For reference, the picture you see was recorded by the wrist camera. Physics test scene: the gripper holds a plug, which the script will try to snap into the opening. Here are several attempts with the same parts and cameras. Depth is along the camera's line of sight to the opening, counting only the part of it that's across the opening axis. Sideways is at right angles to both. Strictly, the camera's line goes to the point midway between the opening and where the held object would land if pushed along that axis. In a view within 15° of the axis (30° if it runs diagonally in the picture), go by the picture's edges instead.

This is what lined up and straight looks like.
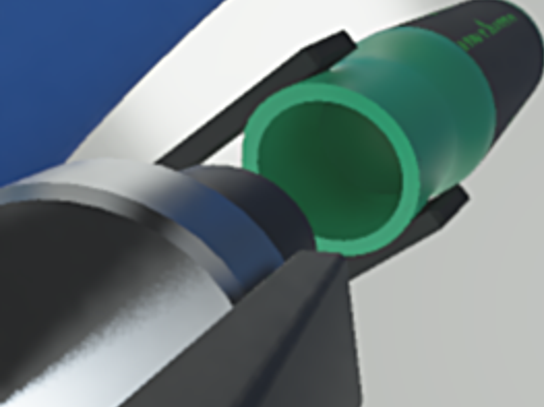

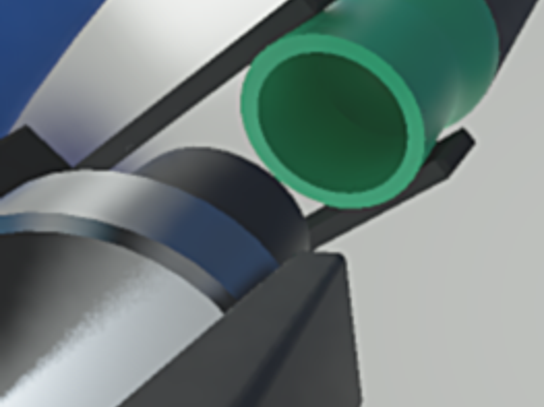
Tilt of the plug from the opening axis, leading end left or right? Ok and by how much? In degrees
2 deg left
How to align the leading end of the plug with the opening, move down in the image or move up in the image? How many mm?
0 mm
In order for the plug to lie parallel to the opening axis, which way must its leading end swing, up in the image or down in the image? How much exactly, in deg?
1 deg down
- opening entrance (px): [333, 126]

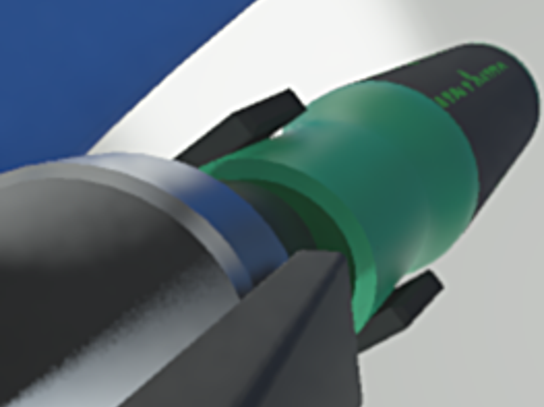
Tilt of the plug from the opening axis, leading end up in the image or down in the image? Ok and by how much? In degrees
4 deg down
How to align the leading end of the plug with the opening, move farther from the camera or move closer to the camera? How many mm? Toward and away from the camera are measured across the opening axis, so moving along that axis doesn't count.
0 mm
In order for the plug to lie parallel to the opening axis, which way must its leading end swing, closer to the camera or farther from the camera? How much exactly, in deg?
3 deg closer
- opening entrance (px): [265, 266]

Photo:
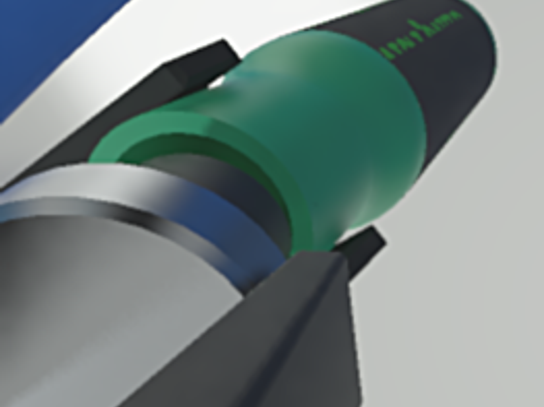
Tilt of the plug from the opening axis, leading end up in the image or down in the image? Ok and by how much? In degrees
7 deg up
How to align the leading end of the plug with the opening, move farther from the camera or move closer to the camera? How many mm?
2 mm farther
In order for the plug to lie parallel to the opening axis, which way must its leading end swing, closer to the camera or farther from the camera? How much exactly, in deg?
4 deg closer
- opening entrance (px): [200, 221]

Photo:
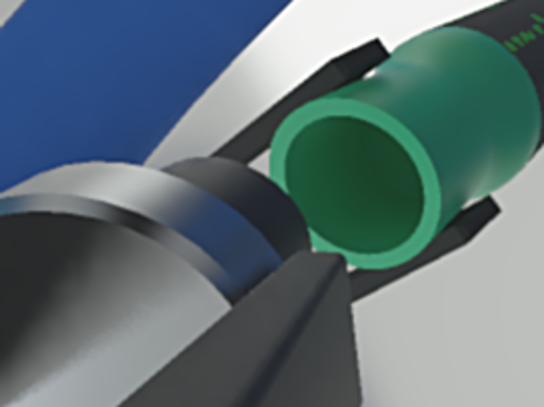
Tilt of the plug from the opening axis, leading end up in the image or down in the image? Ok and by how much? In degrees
6 deg up
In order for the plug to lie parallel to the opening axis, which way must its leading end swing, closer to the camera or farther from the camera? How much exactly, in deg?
7 deg closer
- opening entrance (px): [354, 187]

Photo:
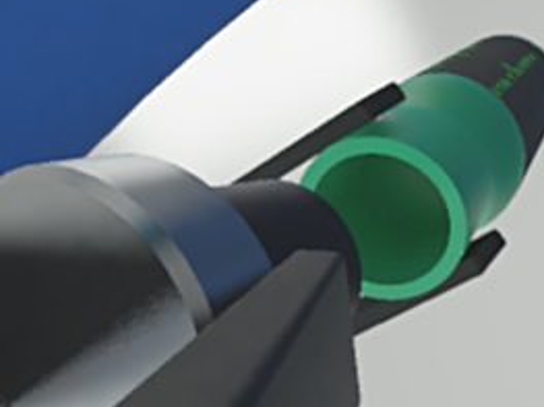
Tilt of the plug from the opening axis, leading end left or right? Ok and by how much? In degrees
19 deg right
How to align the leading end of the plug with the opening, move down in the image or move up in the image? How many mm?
5 mm down
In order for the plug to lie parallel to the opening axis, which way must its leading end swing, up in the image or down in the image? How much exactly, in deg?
5 deg up
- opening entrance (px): [381, 221]

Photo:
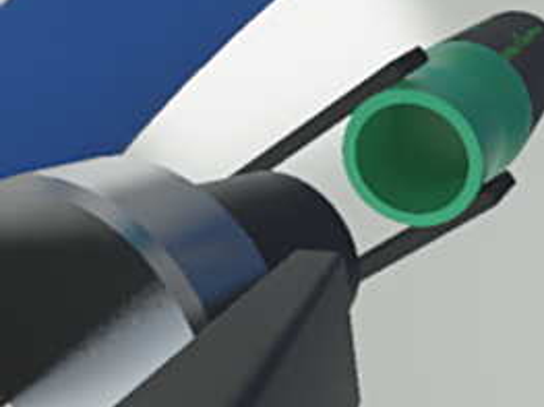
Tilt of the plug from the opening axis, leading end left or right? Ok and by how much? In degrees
18 deg right
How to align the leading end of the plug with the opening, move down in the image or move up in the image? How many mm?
5 mm down
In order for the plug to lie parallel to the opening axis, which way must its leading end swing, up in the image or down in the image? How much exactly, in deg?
2 deg up
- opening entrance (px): [412, 160]

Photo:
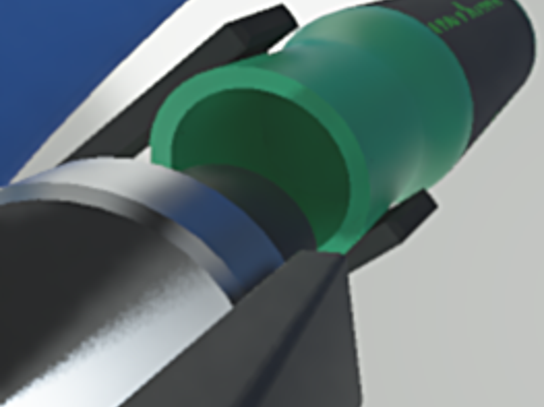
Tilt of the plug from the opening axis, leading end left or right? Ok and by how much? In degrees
0 deg
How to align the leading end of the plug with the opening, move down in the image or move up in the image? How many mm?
5 mm up
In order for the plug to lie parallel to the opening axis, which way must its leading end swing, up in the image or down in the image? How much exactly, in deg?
0 deg
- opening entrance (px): [261, 177]
